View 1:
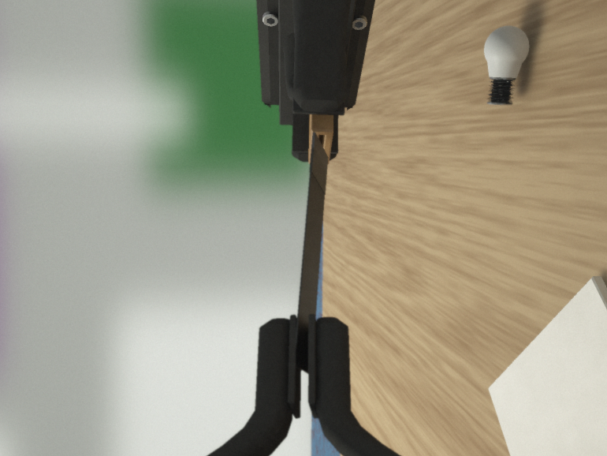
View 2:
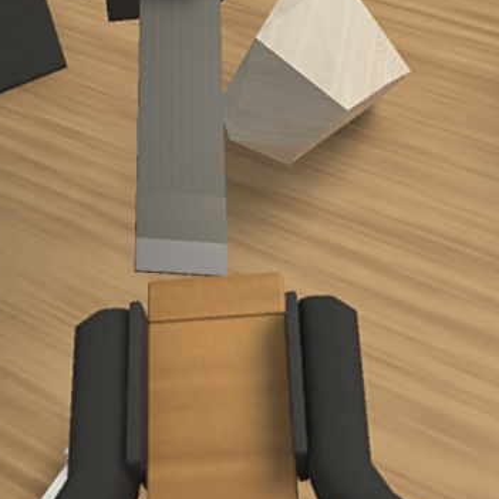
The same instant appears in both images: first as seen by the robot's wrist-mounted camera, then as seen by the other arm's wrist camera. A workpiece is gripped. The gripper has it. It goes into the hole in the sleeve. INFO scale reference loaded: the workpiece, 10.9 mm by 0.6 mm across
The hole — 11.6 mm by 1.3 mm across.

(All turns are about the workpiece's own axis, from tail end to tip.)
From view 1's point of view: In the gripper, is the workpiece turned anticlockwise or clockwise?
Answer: anticlockwise
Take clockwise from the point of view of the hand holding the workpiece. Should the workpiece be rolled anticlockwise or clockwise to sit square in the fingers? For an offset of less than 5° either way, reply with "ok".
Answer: clockwise
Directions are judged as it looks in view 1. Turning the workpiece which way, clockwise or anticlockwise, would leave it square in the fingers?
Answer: clockwise
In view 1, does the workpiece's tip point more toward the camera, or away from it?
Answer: away
